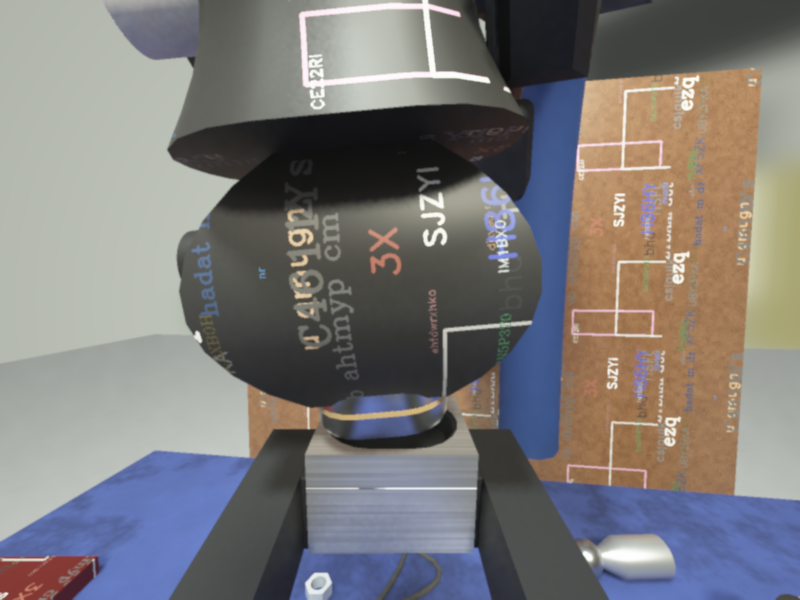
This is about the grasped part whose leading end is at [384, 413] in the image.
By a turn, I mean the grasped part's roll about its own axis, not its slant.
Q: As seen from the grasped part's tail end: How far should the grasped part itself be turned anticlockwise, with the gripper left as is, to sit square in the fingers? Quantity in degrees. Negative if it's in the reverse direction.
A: -27.8
